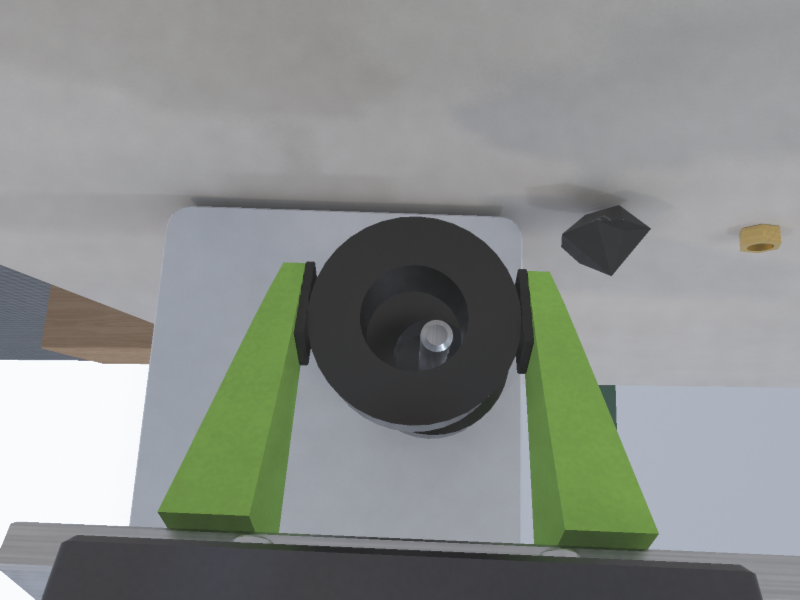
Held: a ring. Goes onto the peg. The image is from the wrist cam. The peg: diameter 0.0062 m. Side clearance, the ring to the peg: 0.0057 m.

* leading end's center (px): [413, 337]
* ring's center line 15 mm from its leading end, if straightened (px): [414, 320]
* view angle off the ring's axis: 11°
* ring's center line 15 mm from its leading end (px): [414, 320]
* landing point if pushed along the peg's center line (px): [413, 339]
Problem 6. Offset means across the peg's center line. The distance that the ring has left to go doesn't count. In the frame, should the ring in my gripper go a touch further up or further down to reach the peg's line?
up
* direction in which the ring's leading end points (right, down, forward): [0.01, 0.24, 0.97]
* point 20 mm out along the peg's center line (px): [441, 311]
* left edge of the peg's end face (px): [426, 334]
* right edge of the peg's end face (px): [447, 334]
